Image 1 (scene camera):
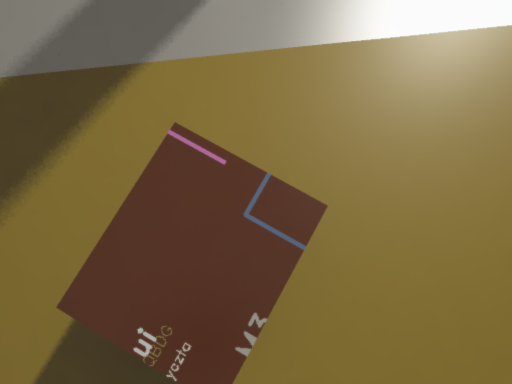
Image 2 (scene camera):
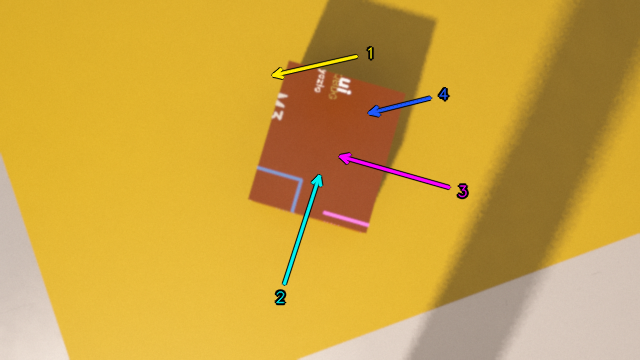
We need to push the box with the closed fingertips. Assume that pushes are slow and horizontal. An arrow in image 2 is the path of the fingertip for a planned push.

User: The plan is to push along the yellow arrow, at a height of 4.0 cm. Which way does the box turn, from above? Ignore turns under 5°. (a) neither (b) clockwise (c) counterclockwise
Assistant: c
